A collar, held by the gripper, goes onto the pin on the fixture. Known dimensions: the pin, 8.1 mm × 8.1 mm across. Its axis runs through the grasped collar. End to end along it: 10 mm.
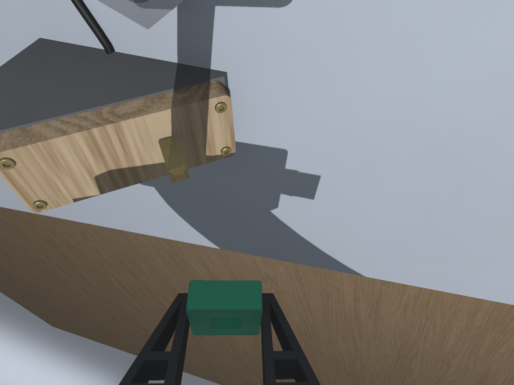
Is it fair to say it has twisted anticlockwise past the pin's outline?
No

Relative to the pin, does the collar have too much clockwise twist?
Yes.

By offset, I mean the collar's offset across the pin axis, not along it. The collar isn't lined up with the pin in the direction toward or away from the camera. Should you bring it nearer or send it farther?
Nearer

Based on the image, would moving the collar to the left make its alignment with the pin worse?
No

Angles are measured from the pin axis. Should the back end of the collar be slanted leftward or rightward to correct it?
It should be slanted rightward.
